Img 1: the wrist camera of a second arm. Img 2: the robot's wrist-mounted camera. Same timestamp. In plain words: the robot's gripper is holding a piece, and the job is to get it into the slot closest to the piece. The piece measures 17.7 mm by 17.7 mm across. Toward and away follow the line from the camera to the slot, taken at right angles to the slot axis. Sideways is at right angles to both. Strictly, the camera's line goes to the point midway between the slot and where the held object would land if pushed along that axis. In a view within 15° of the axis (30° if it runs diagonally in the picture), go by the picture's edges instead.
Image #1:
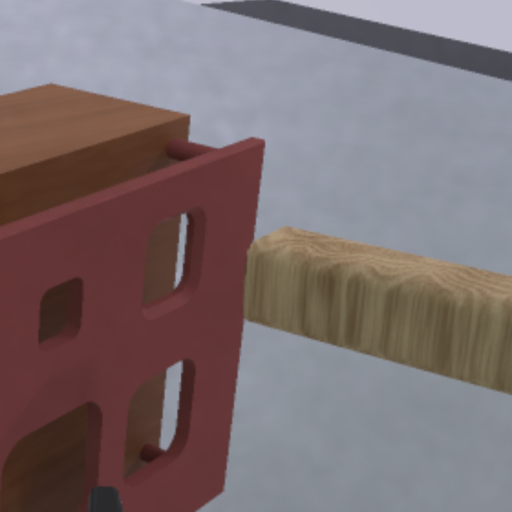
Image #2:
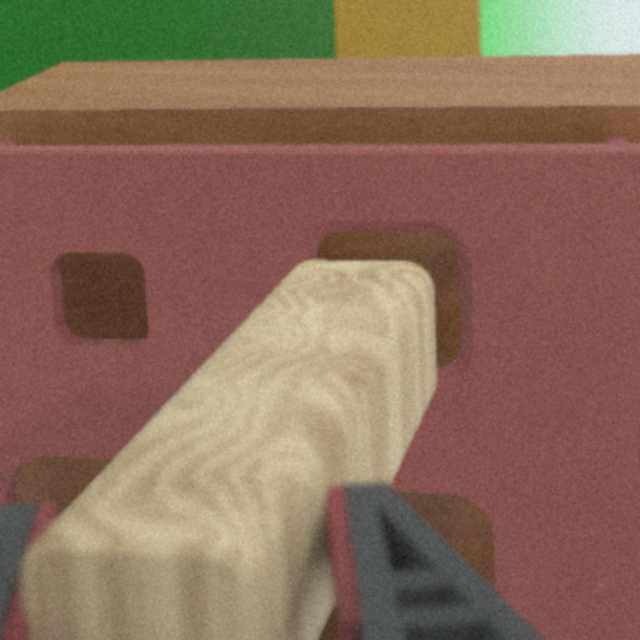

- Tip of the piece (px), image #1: (264, 272)
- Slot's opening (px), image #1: (174, 262)
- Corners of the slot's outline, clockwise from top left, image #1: (152, 231), (203, 210), (195, 291), (145, 316)
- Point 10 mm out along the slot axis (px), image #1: (214, 275)
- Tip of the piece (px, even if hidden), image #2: (362, 331)
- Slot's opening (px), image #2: (384, 306)
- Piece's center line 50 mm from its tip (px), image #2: (262, 478)
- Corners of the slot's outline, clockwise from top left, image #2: (308, 234), (455, 235), (460, 378), (315, 374)
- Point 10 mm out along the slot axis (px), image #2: (370, 330)
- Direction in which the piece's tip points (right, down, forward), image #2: [0.23, -0.18, 0.96]
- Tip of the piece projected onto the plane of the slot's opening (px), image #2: (392, 281)
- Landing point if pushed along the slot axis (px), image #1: (179, 246)
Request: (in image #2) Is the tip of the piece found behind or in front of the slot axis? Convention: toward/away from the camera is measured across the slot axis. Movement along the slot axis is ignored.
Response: In front
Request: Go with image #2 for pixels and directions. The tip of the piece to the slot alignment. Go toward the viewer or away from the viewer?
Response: Away
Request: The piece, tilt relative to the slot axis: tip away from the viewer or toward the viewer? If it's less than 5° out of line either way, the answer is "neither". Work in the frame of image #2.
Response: neither
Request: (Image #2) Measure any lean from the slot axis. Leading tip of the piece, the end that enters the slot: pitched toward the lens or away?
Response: Away
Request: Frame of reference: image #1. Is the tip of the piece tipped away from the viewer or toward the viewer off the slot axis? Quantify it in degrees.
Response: Away, 1°
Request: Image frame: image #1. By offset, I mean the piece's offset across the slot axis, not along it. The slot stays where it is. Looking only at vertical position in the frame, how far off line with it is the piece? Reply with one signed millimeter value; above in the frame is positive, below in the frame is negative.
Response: +3.6 mm
